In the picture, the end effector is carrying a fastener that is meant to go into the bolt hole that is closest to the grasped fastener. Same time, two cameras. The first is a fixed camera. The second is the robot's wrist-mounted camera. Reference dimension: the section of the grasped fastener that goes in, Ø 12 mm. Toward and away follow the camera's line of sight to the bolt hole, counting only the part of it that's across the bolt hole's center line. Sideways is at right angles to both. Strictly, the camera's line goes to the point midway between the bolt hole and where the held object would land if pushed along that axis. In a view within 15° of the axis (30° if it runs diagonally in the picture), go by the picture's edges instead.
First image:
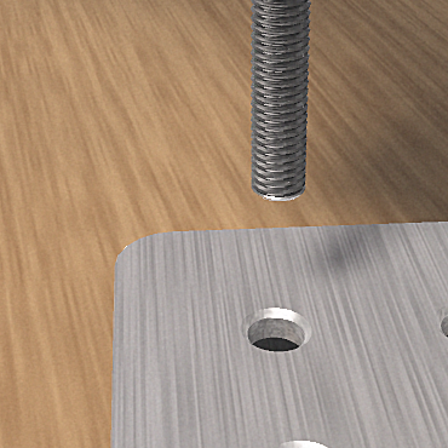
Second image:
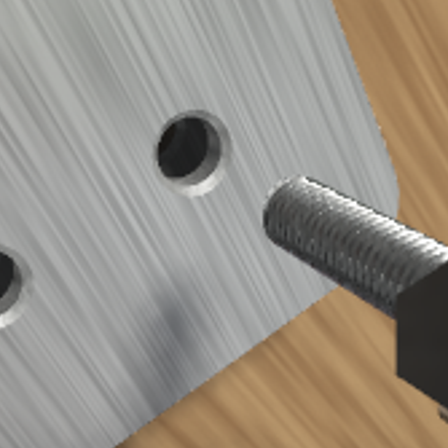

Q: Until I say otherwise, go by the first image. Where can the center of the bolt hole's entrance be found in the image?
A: (275,329)
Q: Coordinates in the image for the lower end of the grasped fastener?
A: (278,188)
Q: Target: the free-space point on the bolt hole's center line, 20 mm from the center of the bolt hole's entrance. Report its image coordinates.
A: (276,257)
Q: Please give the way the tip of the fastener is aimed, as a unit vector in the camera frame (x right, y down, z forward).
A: [0.08, 0.90, 0.44]
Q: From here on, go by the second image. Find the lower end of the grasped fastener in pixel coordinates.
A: (293,211)
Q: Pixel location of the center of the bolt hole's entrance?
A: (193,153)
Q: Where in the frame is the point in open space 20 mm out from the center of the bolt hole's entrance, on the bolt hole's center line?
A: (241,181)
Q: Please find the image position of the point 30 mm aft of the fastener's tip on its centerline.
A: (403,273)
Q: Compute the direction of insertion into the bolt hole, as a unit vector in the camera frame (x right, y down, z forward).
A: [-0.51, -0.38, 0.78]
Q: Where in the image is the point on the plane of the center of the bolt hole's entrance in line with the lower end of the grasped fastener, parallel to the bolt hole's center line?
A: (192,154)
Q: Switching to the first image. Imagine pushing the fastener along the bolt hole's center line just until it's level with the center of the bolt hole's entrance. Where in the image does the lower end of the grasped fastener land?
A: (276,329)
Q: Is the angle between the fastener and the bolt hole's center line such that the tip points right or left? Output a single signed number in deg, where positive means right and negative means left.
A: -0.1
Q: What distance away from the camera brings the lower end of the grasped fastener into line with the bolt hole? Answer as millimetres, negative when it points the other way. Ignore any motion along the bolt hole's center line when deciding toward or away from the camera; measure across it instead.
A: 0
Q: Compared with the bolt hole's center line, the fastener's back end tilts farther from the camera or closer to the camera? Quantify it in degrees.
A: Closer, 0.2 degrees
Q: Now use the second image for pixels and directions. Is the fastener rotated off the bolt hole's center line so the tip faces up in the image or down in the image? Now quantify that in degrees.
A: 0.0 degrees
